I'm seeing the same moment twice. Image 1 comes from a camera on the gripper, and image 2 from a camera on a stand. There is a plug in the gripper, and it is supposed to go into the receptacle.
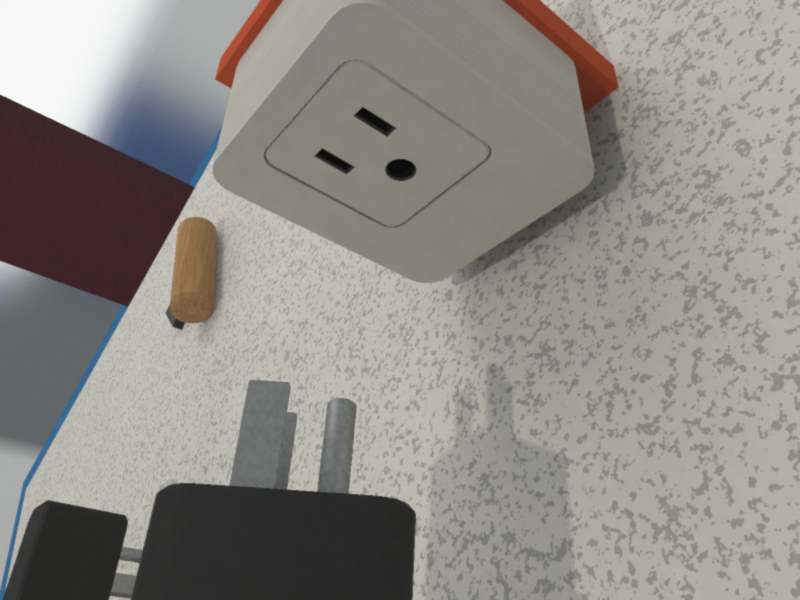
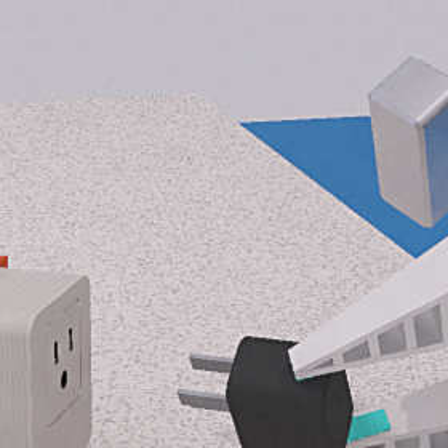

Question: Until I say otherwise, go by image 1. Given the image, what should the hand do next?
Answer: Tilt the plug's tail end 2° to the near side, pivoting on its leading end. Turn it 36° clockwise, as seen from its tail end. Shift the plug 9 mm right and 11 mm to the near side. Then push it straight in.
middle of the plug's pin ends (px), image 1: [306, 399]
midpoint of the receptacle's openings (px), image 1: [376, 155]
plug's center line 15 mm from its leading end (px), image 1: [293, 492]
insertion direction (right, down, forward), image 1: [0.02, -0.84, 0.55]
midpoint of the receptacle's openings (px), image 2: [63, 361]
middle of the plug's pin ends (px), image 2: [188, 388]
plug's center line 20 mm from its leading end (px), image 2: [251, 396]
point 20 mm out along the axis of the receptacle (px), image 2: [123, 368]
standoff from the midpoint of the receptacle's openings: 45 mm
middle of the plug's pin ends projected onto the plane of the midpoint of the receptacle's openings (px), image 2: [47, 373]
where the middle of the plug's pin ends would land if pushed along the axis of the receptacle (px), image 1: [329, 191]
